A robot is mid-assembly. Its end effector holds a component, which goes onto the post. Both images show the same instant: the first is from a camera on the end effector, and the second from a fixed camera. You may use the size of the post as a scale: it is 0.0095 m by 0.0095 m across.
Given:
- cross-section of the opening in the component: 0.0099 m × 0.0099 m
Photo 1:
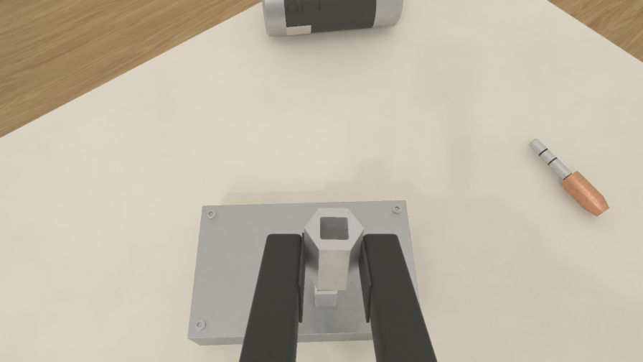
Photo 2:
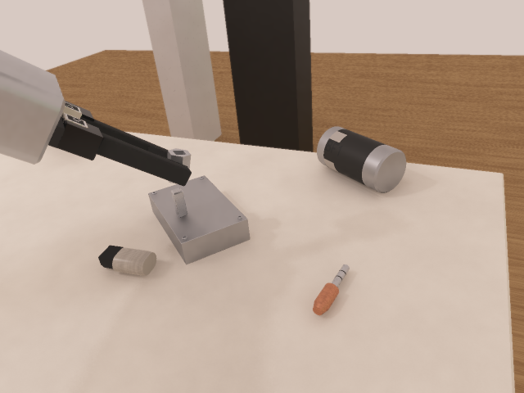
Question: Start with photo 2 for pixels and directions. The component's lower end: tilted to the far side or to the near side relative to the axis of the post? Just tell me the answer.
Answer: near side

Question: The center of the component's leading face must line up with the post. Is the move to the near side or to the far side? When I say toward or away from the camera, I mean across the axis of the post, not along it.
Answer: far side

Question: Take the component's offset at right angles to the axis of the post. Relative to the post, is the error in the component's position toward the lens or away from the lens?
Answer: Toward the lens

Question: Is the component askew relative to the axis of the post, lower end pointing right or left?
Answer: left
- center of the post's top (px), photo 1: [325, 282]
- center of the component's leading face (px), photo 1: [331, 269]
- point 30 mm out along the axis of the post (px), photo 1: [326, 260]
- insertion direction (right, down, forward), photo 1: [0.00, 0.48, 0.88]
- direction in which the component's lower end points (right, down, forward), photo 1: [-0.02, 0.70, 0.72]
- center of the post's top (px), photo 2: [176, 190]
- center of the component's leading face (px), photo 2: [177, 179]
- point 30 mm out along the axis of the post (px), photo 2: [170, 162]
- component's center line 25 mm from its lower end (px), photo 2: [179, 154]
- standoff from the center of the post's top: 11.8 mm
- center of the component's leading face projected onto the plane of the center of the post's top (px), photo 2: [179, 190]
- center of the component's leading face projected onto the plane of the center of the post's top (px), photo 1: [330, 277]

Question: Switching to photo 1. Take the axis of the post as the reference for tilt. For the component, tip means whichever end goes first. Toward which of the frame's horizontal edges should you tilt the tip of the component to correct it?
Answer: Toward the top edge

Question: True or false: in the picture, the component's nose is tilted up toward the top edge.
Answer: False
